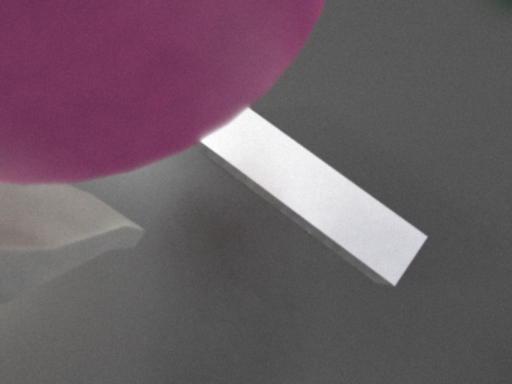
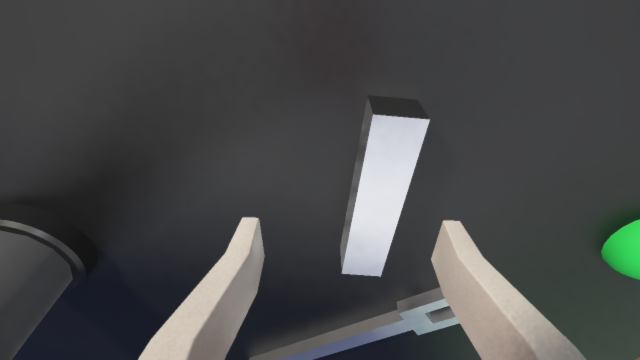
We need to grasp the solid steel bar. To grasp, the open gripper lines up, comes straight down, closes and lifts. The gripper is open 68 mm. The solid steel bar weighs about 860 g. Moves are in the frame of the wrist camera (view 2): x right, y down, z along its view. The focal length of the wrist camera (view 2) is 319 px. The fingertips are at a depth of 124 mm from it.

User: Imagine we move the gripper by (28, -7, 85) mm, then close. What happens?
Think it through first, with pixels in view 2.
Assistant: Open fingertips: (327, 204) and (431, 205)
Their height above the table: 23 mm
Way in: clear.
The fingers overlap it by 4 mm from their tips.
Width at the pads: 31 mm
Once gripped, the pads press on it head-on.
Weight: about 860 g
Center of mass: (375, 197), 2 mm horizontally from the middle of where it's gripped
The pads can hold that.
Answer: It's held firmly, and lifts cleanly.
